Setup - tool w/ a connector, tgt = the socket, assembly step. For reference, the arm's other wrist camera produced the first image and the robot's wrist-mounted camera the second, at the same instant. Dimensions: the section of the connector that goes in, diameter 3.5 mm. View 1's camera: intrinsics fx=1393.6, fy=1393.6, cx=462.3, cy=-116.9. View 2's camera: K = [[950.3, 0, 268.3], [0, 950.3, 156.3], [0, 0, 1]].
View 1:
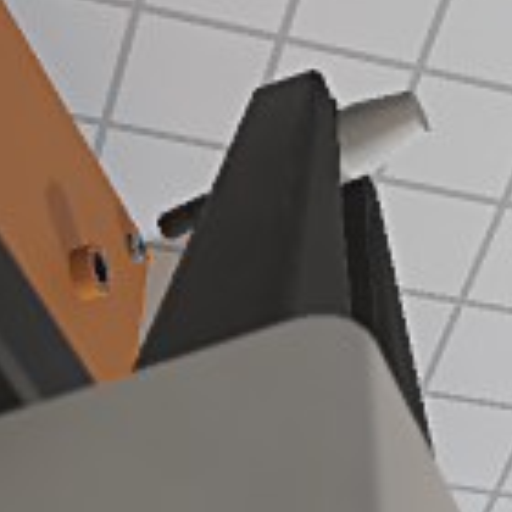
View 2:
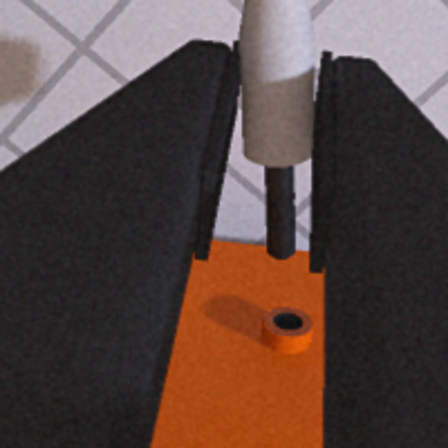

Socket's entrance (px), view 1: (99, 267)
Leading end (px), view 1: (162, 228)
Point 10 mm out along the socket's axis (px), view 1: (175, 242)
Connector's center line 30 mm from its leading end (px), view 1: (382, 127)
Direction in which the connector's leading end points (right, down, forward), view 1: [-0.90, 0.43, 0.10]
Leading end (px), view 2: (281, 254)
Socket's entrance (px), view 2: (288, 321)
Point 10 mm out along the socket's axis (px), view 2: (297, 254)
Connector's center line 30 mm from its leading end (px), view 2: (276, 16)
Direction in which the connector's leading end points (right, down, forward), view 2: [0.02, 0.90, 0.44]
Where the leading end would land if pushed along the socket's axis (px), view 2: (273, 315)
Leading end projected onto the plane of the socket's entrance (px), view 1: (93, 251)

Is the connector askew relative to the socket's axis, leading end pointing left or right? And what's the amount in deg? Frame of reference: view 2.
Right, 7 degrees

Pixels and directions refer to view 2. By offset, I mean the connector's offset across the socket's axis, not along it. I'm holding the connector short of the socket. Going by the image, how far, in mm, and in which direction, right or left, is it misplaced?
1.9 mm, left

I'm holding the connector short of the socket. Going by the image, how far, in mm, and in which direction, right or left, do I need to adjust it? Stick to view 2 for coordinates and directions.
1.9 mm, right

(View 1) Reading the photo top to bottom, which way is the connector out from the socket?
Toward the top
